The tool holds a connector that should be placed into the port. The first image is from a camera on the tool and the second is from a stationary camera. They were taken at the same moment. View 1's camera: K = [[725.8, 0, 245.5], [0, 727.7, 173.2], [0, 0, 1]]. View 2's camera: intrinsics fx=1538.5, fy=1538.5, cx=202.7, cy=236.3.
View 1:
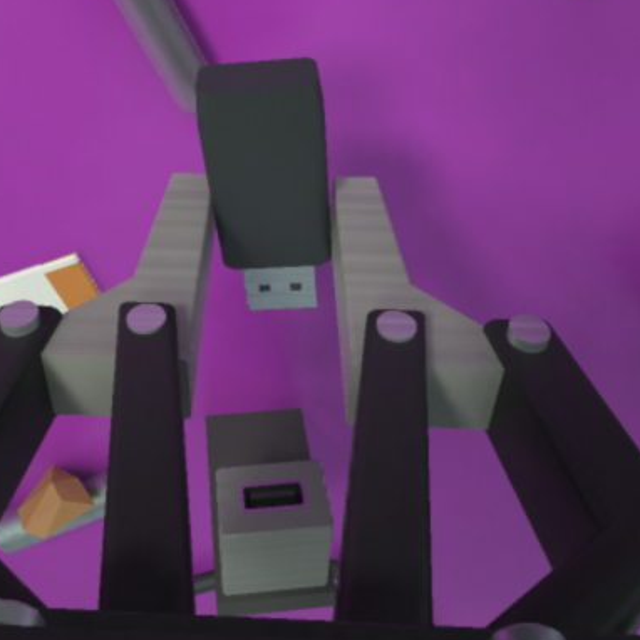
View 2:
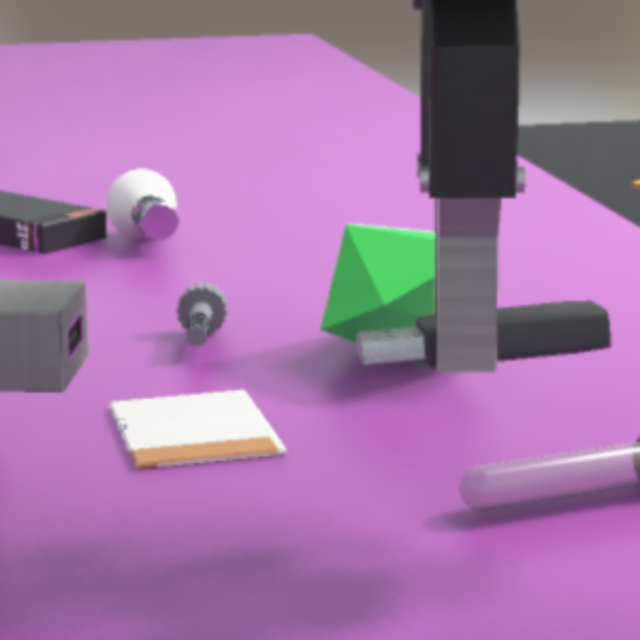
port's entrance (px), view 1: [273, 495]
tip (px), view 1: [282, 299]
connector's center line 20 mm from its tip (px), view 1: [273, 215]
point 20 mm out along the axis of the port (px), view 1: [274, 436]
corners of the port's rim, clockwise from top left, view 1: [242, 487], [300, 482], [304, 504], [244, 509]
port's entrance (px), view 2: [75, 335]
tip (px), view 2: [359, 348]
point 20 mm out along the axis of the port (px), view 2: [176, 336]
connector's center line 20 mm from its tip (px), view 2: [463, 337]
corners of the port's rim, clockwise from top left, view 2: [81, 313], [82, 338], [69, 357], [67, 331]
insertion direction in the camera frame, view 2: [-0.99, 0.00, 0.13]
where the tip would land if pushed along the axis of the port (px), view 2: [74, 344]
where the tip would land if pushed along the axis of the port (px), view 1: [276, 488]
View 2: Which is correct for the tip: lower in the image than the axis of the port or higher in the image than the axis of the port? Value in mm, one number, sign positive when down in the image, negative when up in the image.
1.9
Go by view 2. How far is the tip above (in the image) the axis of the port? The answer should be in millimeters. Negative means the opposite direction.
-1.9
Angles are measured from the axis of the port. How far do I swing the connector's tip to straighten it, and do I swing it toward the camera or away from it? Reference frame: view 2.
4.9°, away from the camera
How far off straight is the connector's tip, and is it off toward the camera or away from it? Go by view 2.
4.9°, toward the camera
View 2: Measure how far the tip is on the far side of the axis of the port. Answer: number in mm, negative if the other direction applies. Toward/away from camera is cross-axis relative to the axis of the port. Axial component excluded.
-0.4
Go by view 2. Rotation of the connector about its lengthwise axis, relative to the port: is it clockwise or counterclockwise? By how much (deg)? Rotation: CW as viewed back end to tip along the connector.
8.0° clockwise
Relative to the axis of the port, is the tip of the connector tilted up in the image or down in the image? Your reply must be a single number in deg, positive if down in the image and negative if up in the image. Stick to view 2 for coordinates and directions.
6.8
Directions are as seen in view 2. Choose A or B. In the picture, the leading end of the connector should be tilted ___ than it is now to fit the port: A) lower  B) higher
B
